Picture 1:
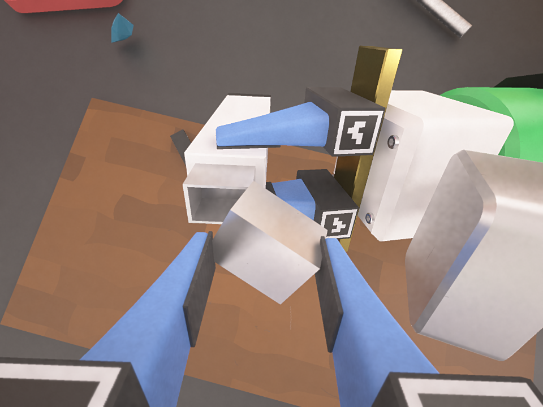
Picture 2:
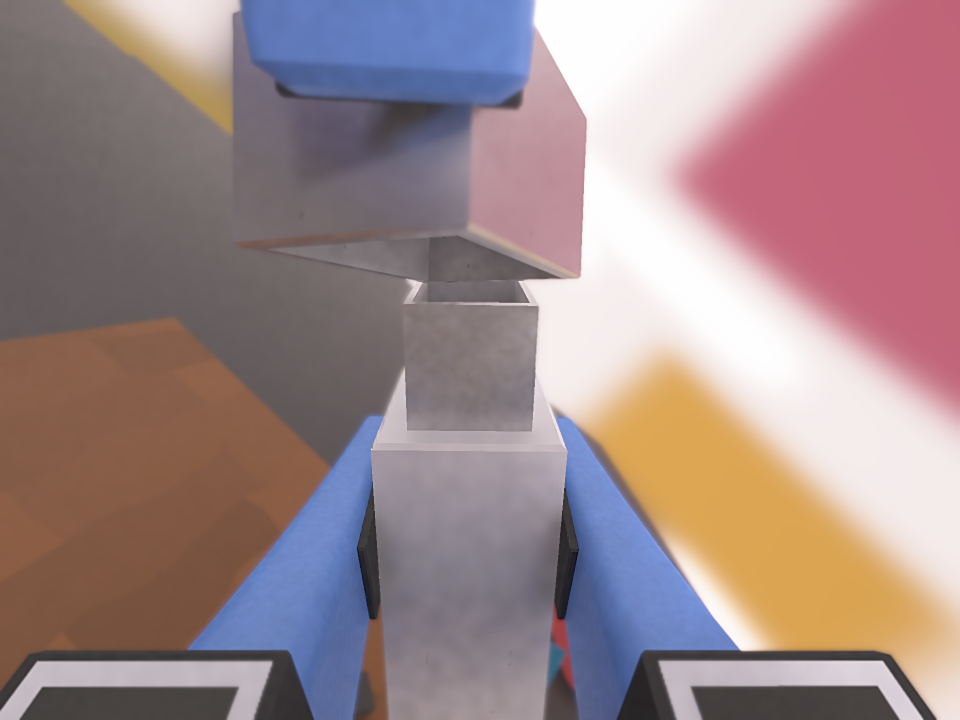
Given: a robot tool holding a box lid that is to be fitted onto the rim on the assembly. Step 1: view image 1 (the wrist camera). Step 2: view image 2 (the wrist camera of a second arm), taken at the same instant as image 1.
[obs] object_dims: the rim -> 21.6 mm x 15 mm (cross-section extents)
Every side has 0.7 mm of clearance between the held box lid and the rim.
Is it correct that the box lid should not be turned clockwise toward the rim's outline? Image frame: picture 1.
Yes
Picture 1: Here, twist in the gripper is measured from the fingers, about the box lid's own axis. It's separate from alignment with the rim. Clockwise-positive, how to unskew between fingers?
-27°
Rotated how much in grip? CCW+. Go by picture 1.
-27°
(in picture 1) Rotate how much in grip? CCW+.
+27°
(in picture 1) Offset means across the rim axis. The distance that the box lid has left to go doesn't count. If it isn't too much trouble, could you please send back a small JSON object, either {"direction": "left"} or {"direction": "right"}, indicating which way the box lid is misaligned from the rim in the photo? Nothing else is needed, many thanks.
{"direction": "right"}
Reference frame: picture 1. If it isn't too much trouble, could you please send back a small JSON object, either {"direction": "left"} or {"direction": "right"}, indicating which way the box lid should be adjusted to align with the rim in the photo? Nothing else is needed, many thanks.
{"direction": "left"}
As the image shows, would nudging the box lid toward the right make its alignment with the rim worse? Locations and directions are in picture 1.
Yes
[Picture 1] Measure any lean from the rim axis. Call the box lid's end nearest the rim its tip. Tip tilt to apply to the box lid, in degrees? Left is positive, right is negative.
+16°
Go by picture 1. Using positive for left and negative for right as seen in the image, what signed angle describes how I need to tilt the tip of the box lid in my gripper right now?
16°
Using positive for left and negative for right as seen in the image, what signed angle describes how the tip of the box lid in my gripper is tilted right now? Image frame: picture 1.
-16°
